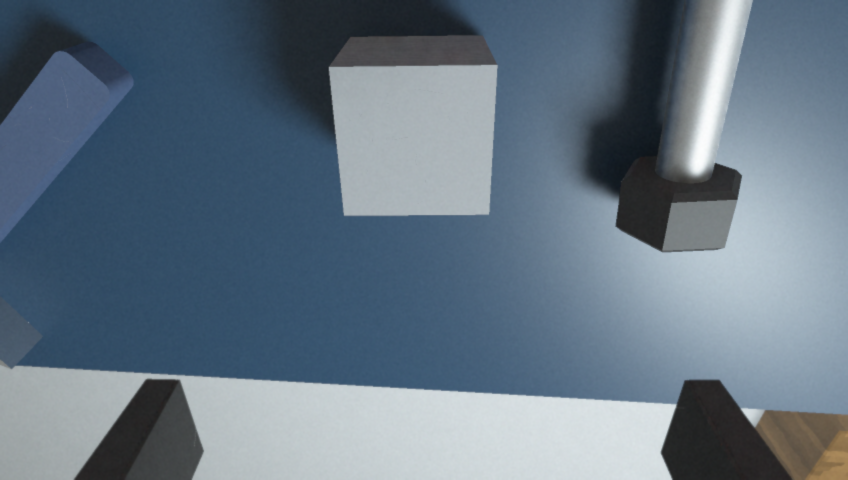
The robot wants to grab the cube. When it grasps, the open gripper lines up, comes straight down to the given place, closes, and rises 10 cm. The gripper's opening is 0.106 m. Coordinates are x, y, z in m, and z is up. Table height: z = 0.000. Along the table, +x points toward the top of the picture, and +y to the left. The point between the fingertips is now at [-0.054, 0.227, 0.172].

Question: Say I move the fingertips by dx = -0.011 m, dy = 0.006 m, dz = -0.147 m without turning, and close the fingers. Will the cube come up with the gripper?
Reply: Yes

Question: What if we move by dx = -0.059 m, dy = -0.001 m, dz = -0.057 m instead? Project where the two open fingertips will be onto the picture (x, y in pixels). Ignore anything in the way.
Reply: [291, 404] and [575, 404]

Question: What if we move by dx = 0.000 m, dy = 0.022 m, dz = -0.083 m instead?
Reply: [221, 231] and [517, 230]
